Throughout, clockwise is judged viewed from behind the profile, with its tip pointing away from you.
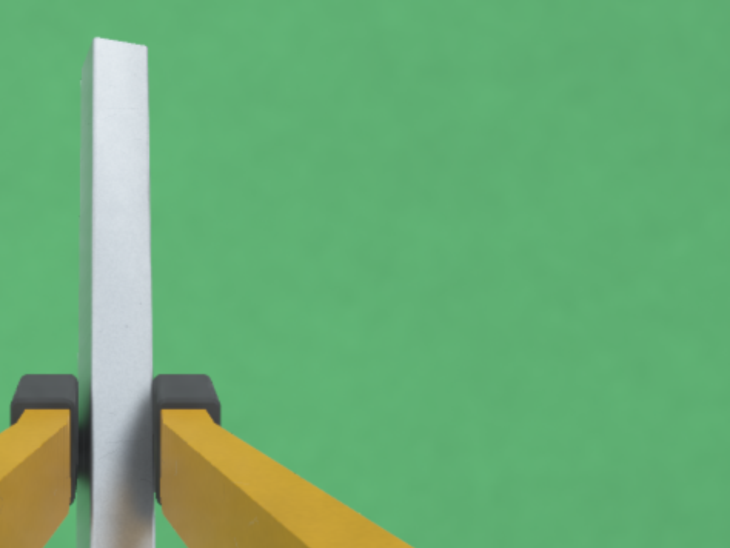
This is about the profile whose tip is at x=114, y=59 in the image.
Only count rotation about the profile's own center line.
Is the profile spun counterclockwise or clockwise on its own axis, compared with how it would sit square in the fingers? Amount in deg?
15 degrees clockwise

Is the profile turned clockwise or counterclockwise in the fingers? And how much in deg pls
15 degrees clockwise

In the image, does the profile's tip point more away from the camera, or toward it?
away
